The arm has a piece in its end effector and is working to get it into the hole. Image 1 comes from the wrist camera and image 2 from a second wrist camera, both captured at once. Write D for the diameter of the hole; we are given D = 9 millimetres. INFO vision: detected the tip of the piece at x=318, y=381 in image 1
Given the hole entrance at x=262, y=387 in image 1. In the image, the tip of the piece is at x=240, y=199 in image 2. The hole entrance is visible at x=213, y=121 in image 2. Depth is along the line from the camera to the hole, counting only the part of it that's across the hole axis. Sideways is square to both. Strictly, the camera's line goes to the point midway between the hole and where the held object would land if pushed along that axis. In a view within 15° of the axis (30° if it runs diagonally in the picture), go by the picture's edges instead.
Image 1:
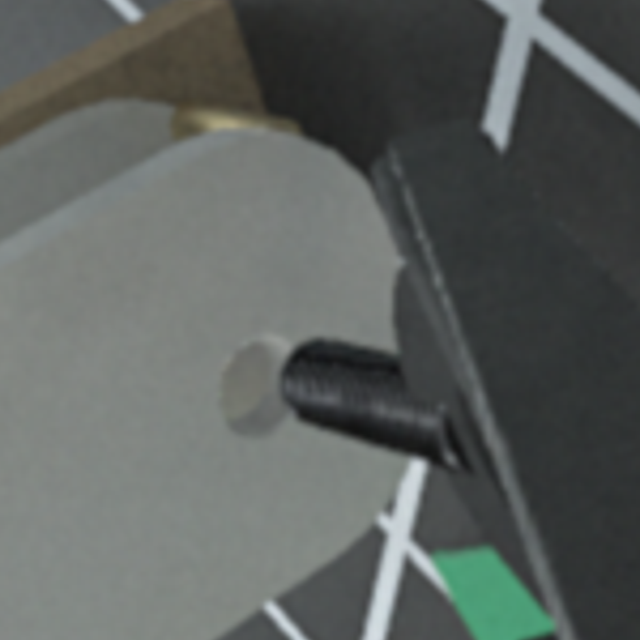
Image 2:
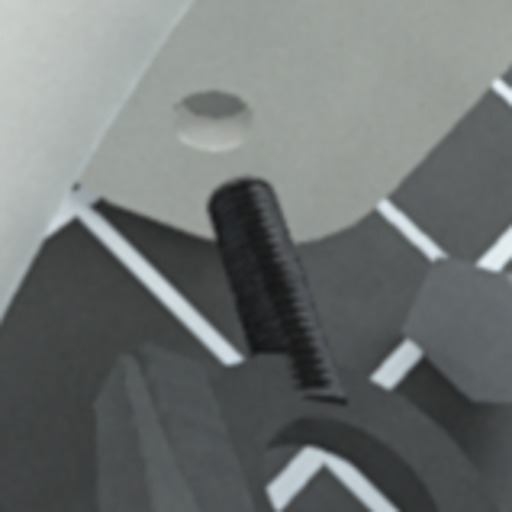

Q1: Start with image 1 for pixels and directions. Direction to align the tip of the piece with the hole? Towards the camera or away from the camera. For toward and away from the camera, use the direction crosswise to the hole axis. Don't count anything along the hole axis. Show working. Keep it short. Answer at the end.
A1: Image 1: leading end at x=318, y=381, hole at x=262, y=387
Image 2: leading end at x=240, y=199, hole at x=213, y=121
Let g be the gap along the axis, d the offset away from image 1's camera, and s the offset downward in image 1
s ≈ -2.4 mm
In image 1 it looks 4.3 mm out along the axis: 0.62 g + 0.78 d + 0.01 s = 4.3
In image 2 it looks 3.5 mm across the axis (right is positive): -0.96 d - 0.29 s = 3.5
Solving: g = 10.6 mm, d = -2.9 mm
Answer: Away

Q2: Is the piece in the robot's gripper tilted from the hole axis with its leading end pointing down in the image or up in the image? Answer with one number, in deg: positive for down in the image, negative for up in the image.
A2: 3

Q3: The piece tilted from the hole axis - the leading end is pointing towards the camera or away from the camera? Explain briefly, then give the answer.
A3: Leading end at x=318, y=381
20 mm back along its center line: x=424, y=410
If it were straight, that would be at x=469, y=441
The difference has a component of 47.2 px towards the camera
At about 9.49 px/mm, that's 47.2 / 9.49 = 5.0 mm
Its rear end leans asin(5.0 / 20) = 14° that way, so its leading end points away from the camera
Answer: Away

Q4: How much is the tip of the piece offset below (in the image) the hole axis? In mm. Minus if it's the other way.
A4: -2.4
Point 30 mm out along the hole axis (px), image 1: x=478, y=478
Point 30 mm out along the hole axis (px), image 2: x=201, y=327
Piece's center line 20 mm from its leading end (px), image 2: x=285, y=338
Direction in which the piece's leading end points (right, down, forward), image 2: [-0.10, -0.69, 0.71]
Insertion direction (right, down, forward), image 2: [0.15, -0.72, 0.68]
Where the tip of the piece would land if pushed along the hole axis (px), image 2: x=242, y=131
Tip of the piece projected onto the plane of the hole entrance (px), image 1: x=248, y=353
